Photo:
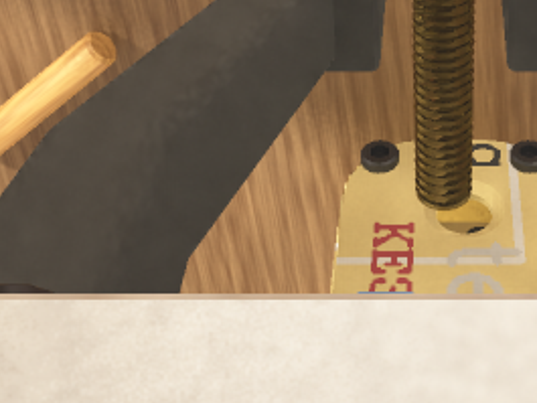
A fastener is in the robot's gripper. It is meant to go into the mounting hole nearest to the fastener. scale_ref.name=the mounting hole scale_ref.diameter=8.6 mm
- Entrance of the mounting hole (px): (464, 207)
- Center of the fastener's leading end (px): (443, 192)
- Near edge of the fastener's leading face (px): (443, 212)
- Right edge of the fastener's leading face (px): (471, 192)
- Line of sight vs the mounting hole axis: 47°
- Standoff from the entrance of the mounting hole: 11.5 mm
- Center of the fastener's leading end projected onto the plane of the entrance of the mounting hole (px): (443, 253)
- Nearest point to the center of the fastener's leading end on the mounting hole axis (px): (465, 147)
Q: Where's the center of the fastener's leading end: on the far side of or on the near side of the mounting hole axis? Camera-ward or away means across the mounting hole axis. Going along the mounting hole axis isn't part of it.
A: Near side
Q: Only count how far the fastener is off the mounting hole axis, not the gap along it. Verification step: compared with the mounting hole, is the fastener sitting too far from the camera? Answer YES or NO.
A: NO
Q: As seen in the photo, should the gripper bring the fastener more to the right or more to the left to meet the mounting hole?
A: It should bring it more to the right.
